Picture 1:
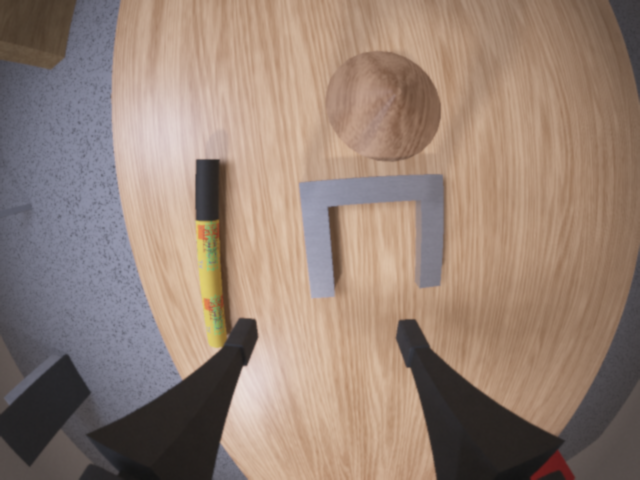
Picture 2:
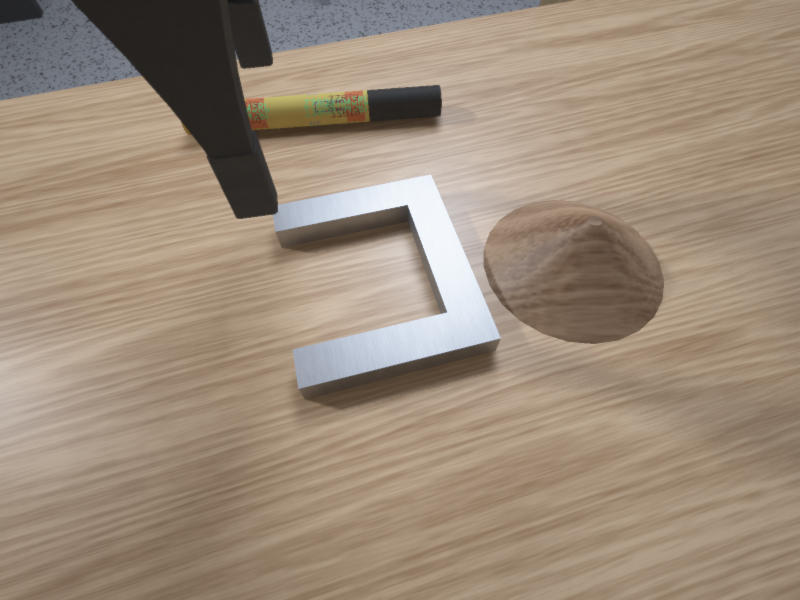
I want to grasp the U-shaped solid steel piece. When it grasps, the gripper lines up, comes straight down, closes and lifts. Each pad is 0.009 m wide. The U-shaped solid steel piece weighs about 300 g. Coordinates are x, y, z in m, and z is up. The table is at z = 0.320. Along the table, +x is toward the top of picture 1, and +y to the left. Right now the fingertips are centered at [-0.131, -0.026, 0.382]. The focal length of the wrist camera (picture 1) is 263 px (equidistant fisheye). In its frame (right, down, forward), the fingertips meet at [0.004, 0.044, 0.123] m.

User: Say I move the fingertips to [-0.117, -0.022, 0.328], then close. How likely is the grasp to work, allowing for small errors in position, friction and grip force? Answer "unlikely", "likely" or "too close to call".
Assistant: too close to call
